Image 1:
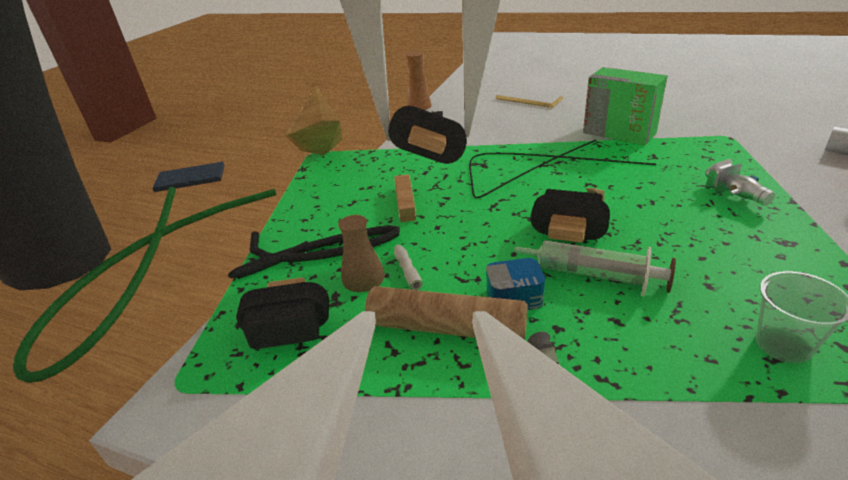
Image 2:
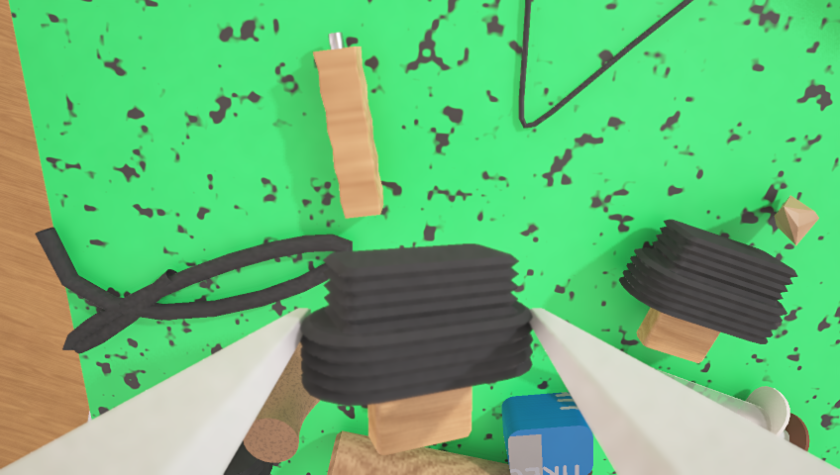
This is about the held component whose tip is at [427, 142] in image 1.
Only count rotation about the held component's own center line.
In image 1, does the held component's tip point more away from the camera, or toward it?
toward
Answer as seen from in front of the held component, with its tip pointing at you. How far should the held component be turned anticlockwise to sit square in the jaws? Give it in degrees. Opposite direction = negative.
22.1
